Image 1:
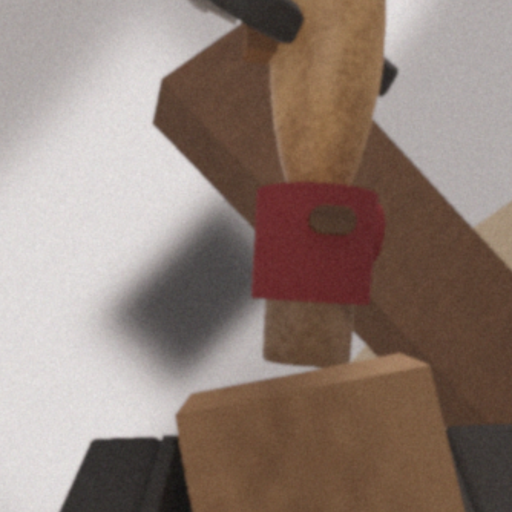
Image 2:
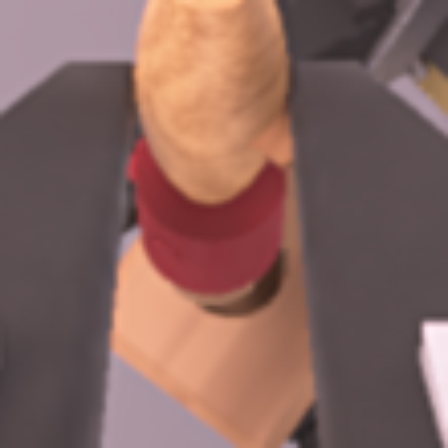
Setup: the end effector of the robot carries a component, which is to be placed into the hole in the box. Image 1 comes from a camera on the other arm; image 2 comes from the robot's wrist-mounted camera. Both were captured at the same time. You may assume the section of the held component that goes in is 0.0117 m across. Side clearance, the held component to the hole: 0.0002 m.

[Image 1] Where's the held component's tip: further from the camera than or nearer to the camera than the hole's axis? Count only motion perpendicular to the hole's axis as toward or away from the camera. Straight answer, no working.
further
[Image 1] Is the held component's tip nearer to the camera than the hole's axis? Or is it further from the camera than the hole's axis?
further
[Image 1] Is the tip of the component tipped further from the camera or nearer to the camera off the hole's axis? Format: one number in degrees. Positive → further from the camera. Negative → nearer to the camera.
14
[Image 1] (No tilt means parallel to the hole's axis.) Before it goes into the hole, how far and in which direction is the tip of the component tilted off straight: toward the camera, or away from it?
14° away from the camera
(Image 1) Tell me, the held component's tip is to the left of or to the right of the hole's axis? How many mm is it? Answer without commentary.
right, 1.9 mm
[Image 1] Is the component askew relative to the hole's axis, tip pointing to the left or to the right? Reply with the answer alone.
left
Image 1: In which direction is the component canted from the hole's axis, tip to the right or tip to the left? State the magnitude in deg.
left, 16°
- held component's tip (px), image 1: (305, 362)
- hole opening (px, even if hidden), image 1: (296, 386)
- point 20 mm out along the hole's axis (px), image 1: (264, 239)
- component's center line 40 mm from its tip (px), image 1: (328, 33)
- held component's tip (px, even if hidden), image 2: (211, 256)
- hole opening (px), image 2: (232, 262)
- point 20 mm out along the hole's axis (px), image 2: (234, 255)
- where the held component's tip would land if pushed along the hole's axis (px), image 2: (211, 257)
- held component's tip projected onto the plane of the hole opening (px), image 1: (310, 384)
